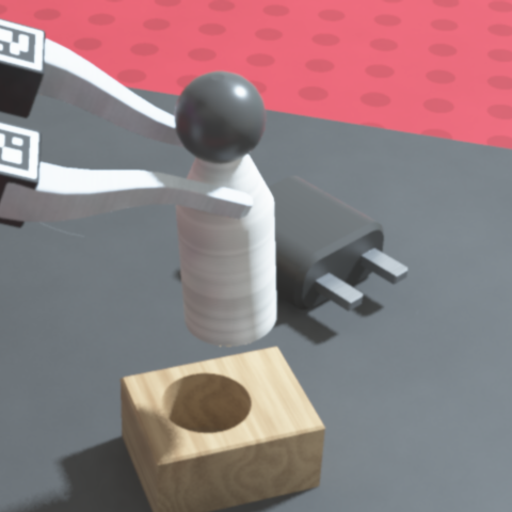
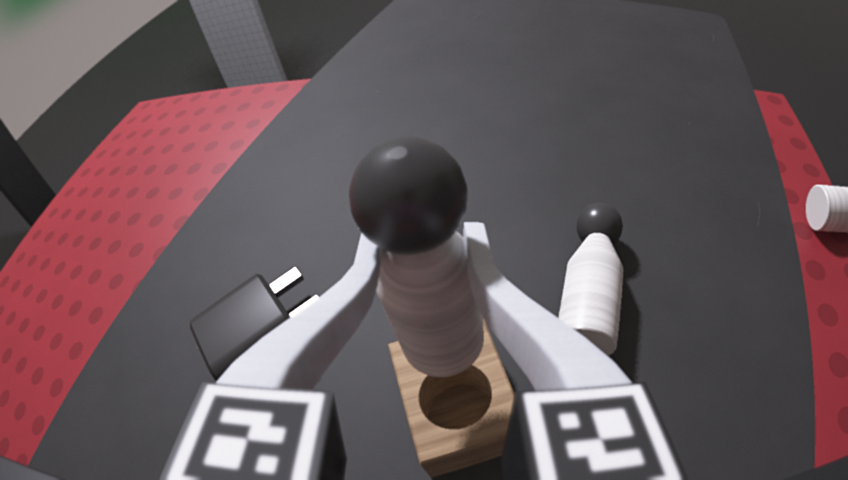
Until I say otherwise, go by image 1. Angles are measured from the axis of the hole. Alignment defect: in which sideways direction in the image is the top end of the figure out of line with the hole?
Left
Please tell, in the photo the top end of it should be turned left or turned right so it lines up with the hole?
right
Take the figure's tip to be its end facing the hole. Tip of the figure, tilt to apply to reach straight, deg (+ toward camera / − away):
2°
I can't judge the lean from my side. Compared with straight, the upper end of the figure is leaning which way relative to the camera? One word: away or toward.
toward
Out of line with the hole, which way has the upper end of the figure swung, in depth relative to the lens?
Toward the lens
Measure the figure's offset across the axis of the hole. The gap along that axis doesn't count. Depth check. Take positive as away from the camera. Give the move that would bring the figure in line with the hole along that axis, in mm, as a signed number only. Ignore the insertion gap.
-0.7
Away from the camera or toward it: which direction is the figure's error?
Away from the camera.
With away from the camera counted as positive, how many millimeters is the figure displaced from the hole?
0.7 mm
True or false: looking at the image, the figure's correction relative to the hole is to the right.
False
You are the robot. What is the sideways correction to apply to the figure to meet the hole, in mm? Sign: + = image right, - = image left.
-5.7 mm
